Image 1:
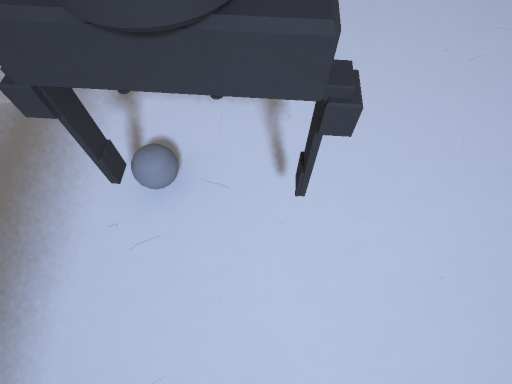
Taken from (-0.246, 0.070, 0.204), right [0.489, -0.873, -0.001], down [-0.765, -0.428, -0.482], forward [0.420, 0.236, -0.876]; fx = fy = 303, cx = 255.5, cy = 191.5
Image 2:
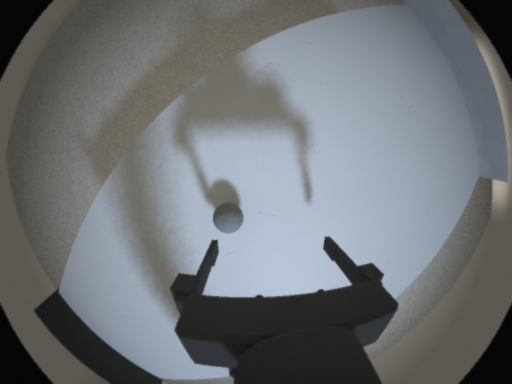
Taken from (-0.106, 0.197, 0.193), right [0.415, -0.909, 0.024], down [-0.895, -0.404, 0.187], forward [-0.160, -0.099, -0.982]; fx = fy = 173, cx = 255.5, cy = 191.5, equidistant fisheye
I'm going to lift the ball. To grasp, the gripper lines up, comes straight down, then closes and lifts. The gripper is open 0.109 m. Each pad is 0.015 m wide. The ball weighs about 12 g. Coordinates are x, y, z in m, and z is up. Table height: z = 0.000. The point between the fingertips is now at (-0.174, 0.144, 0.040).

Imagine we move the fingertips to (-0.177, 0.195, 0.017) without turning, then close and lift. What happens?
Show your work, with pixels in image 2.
Open fingertips: (180, 219) and (277, 220)
Their height above the table: 0.017 m
Way in: clear.
The fingers overlap it by 0.016 m from their tips.
Width at the pads: 0.032 m
Once gripped, the pads press on it about 5° from head-on.
Weight: about 12 g
Center of mass: (228, 217), 0.003 m horizontally from the middle of where it's gripped
The pads can hold that.
Answer: It's held firmly, and lifts cleanly.

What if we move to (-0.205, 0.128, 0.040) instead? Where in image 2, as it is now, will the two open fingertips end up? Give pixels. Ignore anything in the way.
(223, 273) and (320, 268)

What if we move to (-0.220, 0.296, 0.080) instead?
(80, 229) and (152, 241)

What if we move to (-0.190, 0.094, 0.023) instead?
(256, 265) and (341, 258)

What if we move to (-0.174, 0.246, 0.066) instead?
(120, 210) and (228, 213)

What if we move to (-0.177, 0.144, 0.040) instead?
(217, 247) and (322, 244)

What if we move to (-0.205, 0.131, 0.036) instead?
(220, 270) and (317, 266)

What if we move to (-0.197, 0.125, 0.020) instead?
(229, 259) and (320, 255)

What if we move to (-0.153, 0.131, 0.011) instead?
(240, 223) and (331, 220)
